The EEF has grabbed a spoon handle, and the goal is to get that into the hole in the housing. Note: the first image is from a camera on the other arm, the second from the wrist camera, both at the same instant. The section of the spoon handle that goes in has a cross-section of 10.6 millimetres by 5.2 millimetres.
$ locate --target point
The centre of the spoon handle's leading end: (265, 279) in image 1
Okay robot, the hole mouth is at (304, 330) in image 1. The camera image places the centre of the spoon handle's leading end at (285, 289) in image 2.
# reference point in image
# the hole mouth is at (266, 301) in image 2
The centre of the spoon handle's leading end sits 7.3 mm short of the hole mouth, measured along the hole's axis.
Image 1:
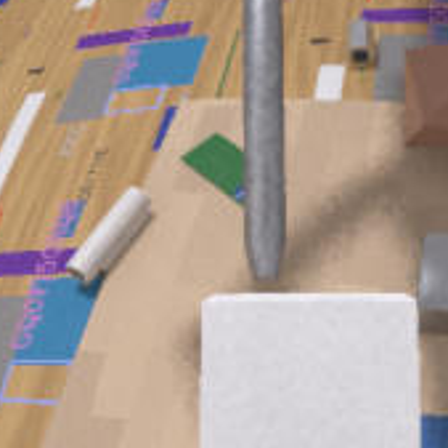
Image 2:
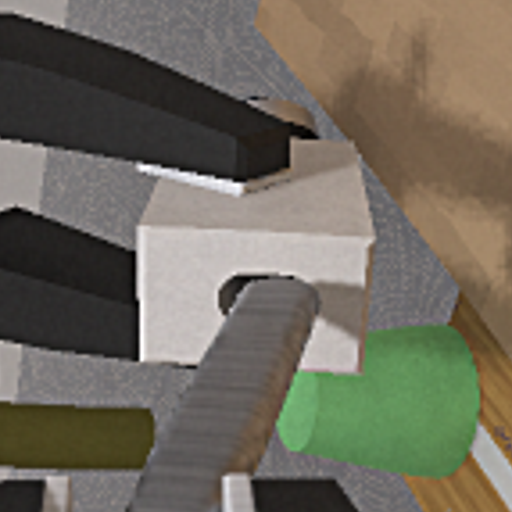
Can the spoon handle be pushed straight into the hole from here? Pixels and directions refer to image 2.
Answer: Not yet. Tilt the spoon handle's back end 9 degrees right, pivoting on its leading end. Twist it 4 degrees clockwise, as seen from its back end. Move the spoon handle 2.6 mm left and 5.0 mm farther from the camera. Then push it straight in.
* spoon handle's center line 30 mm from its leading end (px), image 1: (262, 59)
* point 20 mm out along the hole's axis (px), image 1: (303, 178)
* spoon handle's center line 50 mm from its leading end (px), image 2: (190, 485)
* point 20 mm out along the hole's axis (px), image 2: (261, 364)
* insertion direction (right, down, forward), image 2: [0.12, -0.53, 0.84]
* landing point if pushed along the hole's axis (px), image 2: (286, 269)
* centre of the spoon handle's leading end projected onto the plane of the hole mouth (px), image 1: (265, 335)
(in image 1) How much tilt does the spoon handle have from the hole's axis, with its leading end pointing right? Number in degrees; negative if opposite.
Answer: 1
